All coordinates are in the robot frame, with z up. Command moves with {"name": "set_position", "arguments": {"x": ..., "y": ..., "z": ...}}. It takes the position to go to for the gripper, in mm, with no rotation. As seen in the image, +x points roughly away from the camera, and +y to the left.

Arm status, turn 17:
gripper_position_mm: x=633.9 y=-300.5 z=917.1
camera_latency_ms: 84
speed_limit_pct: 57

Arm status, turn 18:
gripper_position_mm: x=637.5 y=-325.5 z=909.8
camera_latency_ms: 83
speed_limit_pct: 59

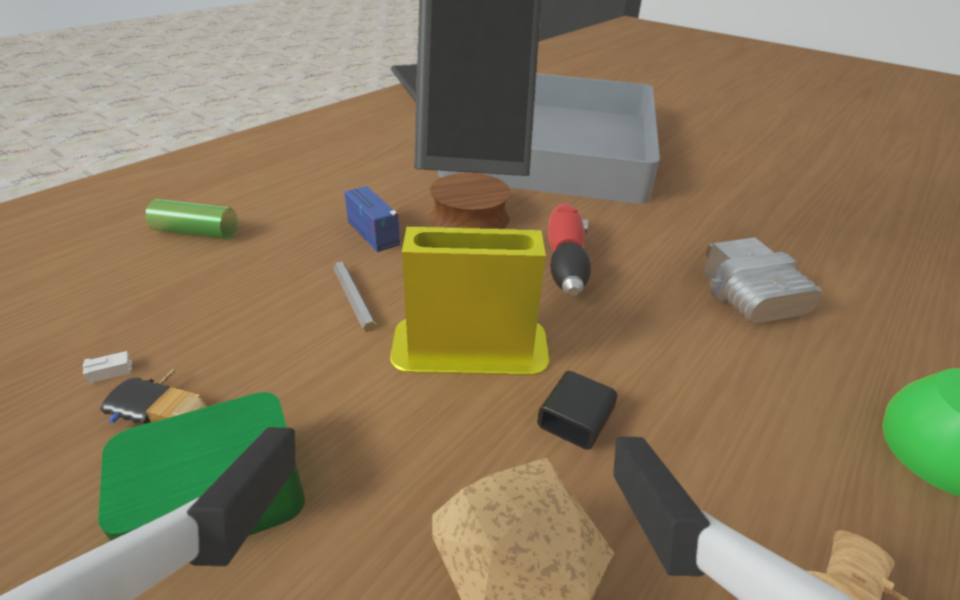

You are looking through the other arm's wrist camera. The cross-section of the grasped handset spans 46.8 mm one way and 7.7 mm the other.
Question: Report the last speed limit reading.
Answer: 59%

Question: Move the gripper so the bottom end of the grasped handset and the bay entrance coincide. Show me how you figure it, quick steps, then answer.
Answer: Now at x=637.5 y=-325.5 z=909.8
Move by x=0.7 y=-1.2 z=-31.8
x: 637.5 + 0.7 = 638.2
y: -325.5 - 1.2 = -326.7
z: 909.8 - 31.8 = 878.0
Answer: {"name": "set_position", "arguments": {"x": 638.2, "y": -326.7, "z": 878.0}}

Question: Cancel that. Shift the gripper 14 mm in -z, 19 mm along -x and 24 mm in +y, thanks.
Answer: {"name": "set_position", "arguments": {"x": 618.5, "y": -301.5, "z": 895.8}}

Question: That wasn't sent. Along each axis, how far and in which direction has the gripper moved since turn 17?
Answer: x=3.6 y=-25.0 z=-7.3

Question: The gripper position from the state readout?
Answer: x=637.5 y=-325.5 z=909.8
